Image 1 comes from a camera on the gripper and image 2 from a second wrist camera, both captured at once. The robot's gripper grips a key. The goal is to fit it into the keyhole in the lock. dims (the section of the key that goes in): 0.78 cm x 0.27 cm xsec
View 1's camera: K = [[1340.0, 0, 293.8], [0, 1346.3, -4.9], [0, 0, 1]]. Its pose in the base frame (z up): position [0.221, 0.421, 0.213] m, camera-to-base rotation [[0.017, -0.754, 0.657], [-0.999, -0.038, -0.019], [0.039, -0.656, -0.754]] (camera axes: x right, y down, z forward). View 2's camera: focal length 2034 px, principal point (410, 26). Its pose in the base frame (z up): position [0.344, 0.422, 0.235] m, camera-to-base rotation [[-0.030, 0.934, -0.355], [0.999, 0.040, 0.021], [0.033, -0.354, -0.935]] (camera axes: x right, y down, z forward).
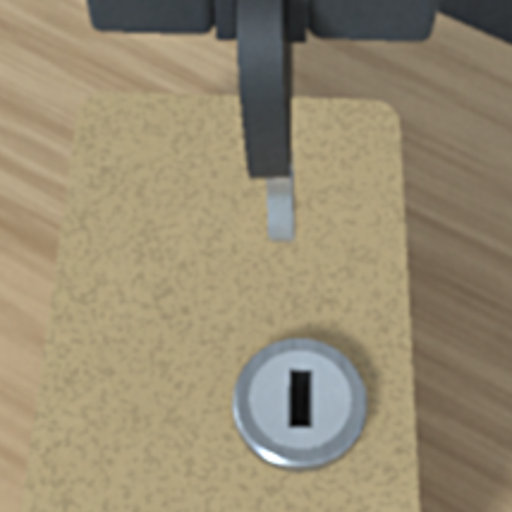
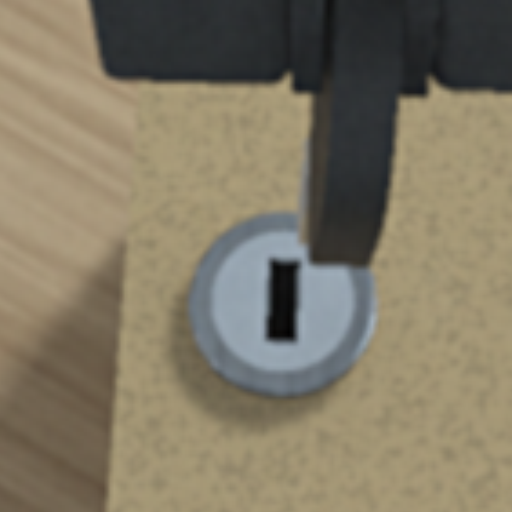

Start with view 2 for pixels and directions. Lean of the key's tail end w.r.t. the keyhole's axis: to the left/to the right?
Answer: right
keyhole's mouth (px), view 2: (282, 300)
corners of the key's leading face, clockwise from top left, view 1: (271, 224), (295, 224), (295, 242), (271, 242)
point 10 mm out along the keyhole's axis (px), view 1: (303, 365)
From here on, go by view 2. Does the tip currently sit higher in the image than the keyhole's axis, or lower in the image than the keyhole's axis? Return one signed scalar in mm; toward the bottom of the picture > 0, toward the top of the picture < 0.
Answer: 1.7
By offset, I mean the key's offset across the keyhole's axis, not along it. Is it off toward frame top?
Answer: No
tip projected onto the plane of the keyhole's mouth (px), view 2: (319, 318)
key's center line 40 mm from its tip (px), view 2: (356, 28)
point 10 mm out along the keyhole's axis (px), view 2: (280, 275)
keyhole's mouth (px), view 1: (300, 398)
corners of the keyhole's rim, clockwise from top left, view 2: (268, 258), (300, 259), (297, 343), (264, 342)
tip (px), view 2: (315, 207)
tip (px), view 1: (283, 233)
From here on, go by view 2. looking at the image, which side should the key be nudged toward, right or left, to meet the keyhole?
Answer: left
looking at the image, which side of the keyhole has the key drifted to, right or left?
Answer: right
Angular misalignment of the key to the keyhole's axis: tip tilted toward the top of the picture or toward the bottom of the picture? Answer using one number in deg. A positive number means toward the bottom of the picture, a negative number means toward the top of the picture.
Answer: 0
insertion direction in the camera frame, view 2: [-0.03, 0.35, 0.93]
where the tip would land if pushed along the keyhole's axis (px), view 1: (273, 386)
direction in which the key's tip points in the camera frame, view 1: [0.03, 0.65, 0.76]
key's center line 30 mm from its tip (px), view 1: (271, 70)
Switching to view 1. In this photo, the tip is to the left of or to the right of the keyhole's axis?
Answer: left
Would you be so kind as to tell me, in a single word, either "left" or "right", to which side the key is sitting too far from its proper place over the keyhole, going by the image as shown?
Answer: left
